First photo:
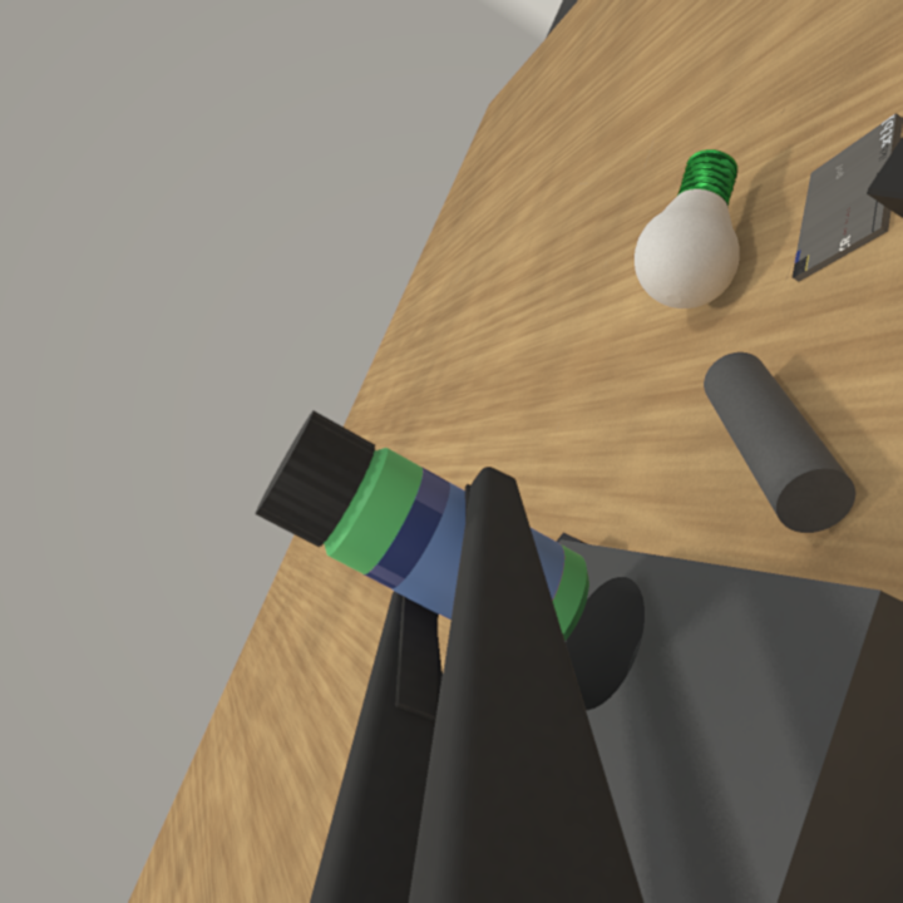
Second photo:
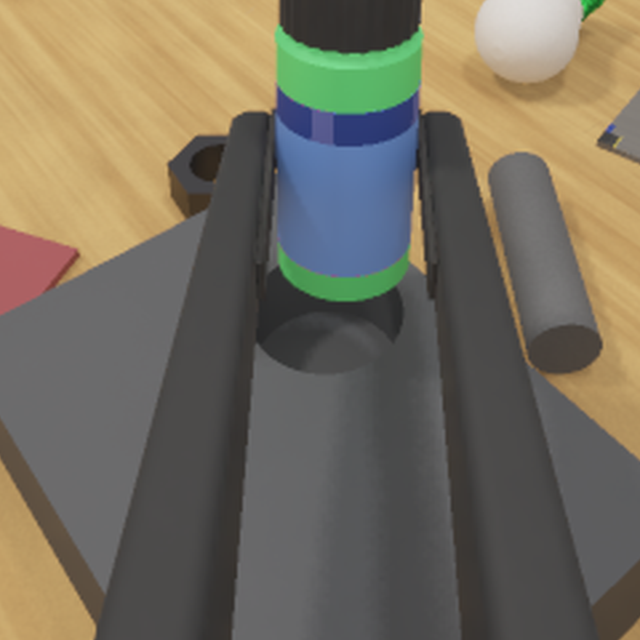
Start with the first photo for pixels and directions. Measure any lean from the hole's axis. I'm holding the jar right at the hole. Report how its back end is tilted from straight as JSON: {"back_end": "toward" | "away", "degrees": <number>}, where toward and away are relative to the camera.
{"back_end": "away", "degrees": 3.8}
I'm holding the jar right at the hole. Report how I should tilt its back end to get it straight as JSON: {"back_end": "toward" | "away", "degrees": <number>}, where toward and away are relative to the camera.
{"back_end": "toward", "degrees": 3.8}
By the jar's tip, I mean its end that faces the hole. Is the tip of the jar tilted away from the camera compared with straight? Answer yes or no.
no
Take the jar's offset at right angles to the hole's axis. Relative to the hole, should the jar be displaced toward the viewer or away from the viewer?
Away from the viewer
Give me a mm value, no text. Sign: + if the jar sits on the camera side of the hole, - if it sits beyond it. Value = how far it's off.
2
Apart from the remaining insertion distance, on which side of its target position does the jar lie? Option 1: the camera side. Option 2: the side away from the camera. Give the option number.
1
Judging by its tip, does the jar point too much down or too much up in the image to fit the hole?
down
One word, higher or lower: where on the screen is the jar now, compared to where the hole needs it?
higher
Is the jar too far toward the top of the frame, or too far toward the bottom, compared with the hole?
Too far toward the top
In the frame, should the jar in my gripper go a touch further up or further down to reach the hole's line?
down
